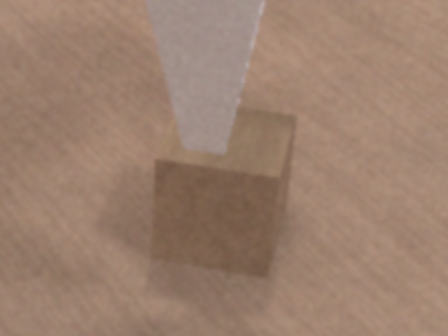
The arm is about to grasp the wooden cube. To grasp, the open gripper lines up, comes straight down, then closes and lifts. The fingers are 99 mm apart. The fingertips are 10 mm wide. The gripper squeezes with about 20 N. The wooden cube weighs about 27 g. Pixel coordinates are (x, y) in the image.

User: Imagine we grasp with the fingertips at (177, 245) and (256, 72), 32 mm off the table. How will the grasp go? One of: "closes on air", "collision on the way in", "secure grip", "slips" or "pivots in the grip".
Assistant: secure grip
